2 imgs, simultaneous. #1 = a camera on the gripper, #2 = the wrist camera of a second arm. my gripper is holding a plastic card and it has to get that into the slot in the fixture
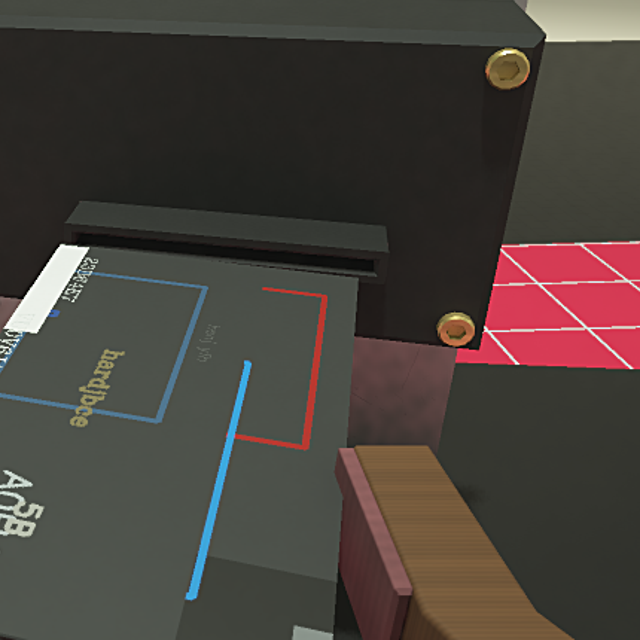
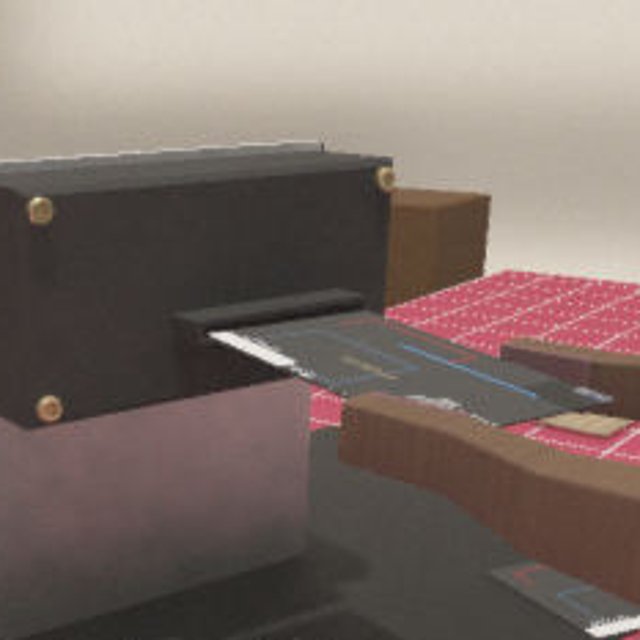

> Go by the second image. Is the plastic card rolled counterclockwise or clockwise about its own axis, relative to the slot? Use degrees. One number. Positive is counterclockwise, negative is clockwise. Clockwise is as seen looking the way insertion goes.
0
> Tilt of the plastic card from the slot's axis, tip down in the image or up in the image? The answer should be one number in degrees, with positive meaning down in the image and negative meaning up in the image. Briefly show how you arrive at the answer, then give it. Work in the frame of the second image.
Tip at (290, 323)
50 mm back along its center line: (417, 373)
If it were straight, that would be at (424, 359)
The difference has a component of 15.3 px down in the image
At about 4.26 px/mm, that's 15.3 / 4.26 = 3.6 mm
Its tail end leans asin(3.6 / 50) = 4° that way, so its tip points up in the image
Final answer: -4
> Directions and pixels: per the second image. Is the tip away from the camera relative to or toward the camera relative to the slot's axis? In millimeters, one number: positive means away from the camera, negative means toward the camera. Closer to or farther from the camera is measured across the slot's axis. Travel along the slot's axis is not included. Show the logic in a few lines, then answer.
The second image: tip at (290, 323), slot at (286, 319)
The first image: tip at (203, 261), slot at (218, 252)
Let g be the gap along the axis, d the offset away from the second image's camera, and s the offset downward in the second image
s ≈ 0.7 mm
In the second image it looks 1.3 mm out along the axis: 0.66 g + 0.75 d = 1.3
In the first image it looks -2.2 mm across the axis (right is positive): 0.99 d - 0.12 s = -2.2
Solving: g = 4.4 mm, d = -2.1 mm
Final answer: -2.1
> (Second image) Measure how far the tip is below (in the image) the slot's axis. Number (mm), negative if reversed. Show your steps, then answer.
Tip at (290, 323), slot at (286, 319)
Gap along the axis ≈ 4.4 mm
Pushed straight in, it lands at (280, 320)
Its miss has a component of 2.8 px down in the image
Scale that way ≈ 3.7 px/mm
Offset = 2.8 / 3.7 = 0.8 mm
Final answer: 0.8
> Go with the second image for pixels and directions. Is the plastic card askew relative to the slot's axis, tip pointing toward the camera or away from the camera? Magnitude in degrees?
1° away
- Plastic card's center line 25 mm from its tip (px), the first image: (176, 334)
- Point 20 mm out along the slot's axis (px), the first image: (204, 301)
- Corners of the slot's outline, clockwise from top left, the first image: (75, 233), (374, 261), (373, 273), (75, 244)
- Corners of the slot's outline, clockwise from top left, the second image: (205, 328), (361, 303), (360, 310), (205, 336)
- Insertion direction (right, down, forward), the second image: [-0.55, -0.31, 0.78]
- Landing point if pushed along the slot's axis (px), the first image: (206, 251)
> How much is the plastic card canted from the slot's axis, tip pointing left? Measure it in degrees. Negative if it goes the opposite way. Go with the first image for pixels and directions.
-1
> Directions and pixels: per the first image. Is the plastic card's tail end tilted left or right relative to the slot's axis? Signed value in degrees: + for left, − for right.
1
